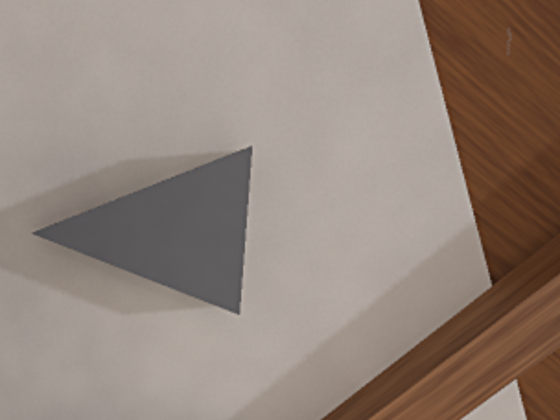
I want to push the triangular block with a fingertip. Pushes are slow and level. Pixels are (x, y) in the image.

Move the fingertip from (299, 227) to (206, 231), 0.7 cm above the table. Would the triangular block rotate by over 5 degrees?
No
